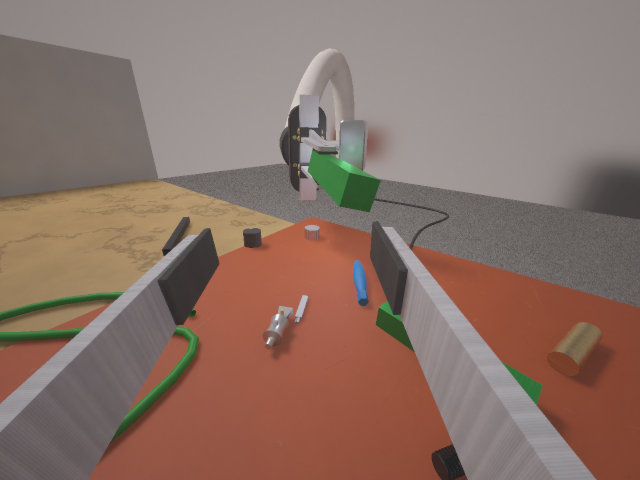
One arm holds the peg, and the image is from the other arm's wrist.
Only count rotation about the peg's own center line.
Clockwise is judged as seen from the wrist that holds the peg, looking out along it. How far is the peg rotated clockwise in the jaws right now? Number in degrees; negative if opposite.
-13
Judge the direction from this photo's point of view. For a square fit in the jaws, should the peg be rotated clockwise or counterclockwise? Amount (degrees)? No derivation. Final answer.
Counterclockwise, 13 deg
